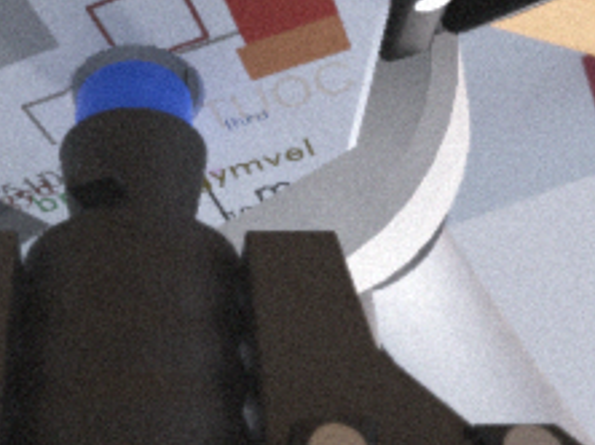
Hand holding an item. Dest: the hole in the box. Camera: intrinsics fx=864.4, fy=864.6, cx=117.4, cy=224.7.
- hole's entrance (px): (134, 96)
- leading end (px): (133, 100)
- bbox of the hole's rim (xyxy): [70, 48, 199, 139]
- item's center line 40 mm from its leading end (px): (130, 409)
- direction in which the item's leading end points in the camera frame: [0.02, -0.81, 0.58]
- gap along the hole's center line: 0.9 mm
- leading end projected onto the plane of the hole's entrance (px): (133, 95)
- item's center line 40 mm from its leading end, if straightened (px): (134, 409)

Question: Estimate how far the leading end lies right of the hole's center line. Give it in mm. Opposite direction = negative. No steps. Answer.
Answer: -0.1

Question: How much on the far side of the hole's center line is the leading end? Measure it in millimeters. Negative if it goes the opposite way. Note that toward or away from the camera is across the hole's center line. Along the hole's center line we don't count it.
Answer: -0.3
